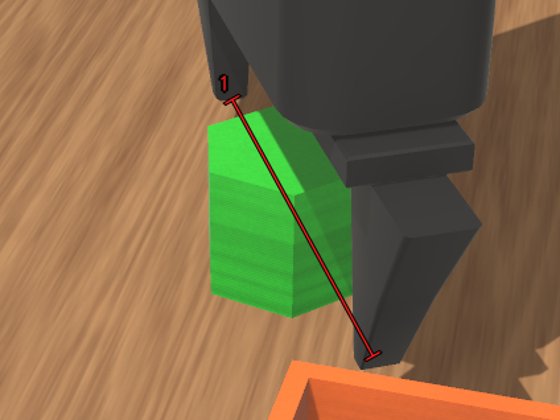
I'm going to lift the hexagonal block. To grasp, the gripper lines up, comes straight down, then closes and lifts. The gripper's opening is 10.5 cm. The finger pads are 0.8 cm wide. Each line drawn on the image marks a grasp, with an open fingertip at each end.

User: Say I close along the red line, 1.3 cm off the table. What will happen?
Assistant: It's held firmly, and lifts cleanly.
